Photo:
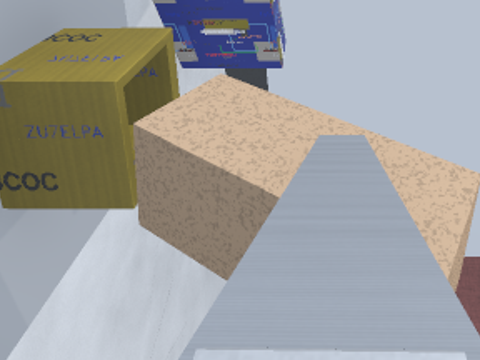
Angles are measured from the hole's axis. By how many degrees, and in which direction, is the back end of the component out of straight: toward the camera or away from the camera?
20°, toward the camera

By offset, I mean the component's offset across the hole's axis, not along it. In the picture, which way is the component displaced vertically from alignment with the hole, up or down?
Down

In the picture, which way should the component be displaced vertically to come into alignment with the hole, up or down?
Up

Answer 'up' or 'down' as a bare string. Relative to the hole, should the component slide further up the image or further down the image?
up

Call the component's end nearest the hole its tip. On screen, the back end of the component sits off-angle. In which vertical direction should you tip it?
Up

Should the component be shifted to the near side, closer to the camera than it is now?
No

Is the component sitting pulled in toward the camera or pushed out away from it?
Pulled in toward the camera, 14.8 mm.
